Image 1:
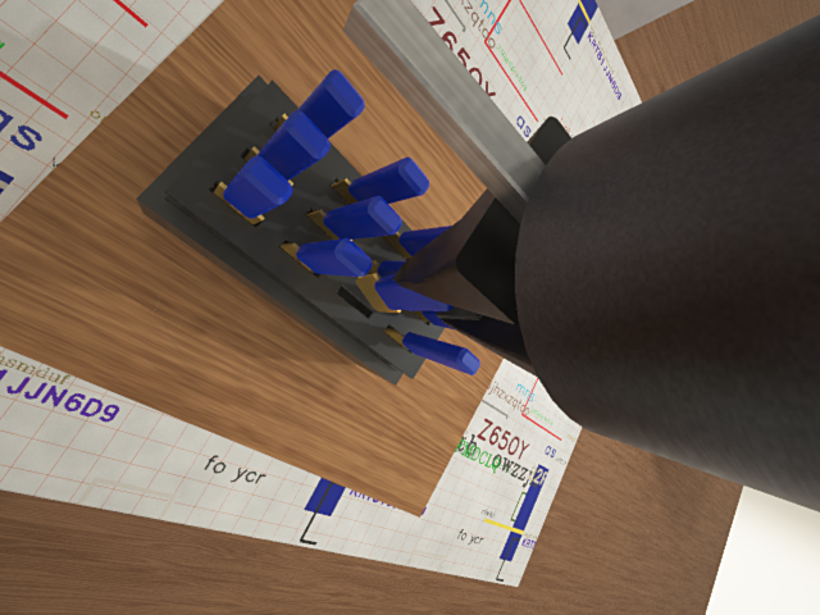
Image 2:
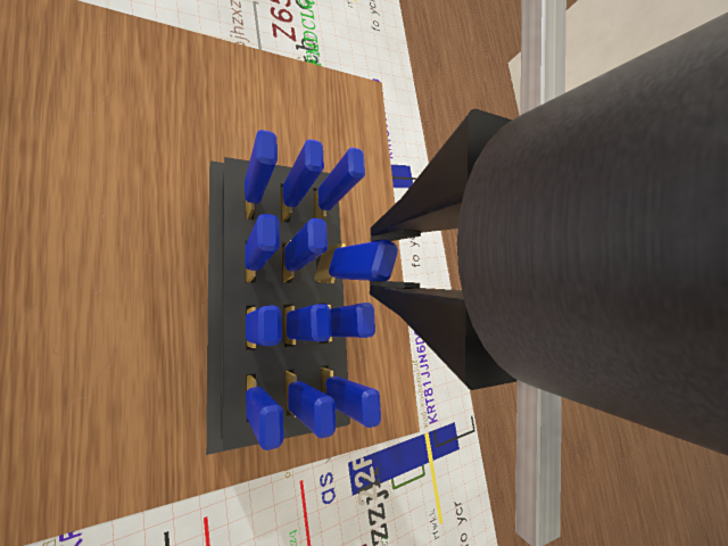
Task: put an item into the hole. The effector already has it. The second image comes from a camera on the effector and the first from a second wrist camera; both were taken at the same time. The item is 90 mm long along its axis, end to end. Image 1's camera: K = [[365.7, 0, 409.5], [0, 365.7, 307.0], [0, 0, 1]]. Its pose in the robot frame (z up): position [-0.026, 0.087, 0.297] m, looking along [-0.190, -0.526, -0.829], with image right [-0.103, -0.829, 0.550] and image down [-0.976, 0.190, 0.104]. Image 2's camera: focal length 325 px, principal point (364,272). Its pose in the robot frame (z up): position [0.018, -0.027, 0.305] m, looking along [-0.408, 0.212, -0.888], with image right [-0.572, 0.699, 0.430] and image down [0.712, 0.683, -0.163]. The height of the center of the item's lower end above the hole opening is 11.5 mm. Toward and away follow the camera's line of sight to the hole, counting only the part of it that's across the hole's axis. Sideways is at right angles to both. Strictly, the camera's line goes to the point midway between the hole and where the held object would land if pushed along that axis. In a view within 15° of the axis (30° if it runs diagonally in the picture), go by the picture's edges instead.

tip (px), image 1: (365,295)
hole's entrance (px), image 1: (356,302)
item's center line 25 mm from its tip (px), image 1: (380,293)
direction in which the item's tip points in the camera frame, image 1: [-0.43, 0.00, 0.90]
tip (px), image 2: (319,264)
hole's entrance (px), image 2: (320,263)
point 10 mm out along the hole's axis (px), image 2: (325,260)
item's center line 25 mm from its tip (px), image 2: (332,263)
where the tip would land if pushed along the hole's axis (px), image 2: (314,267)
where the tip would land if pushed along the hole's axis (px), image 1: (356,293)
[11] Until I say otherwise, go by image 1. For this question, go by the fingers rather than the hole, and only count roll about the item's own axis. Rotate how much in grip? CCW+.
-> +17°
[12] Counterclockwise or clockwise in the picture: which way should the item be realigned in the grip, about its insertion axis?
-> counterclockwise
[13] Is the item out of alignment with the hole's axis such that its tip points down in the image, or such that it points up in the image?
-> down
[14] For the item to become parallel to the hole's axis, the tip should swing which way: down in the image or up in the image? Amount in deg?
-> 4 degrees up
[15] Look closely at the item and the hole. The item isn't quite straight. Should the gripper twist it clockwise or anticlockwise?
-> anticlockwise
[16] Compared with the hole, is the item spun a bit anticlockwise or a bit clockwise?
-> clockwise
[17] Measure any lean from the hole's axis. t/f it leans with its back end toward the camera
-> true
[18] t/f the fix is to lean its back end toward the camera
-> false
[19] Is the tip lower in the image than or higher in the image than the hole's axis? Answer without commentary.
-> higher
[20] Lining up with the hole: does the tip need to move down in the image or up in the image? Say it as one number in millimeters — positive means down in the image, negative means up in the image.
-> 5.6
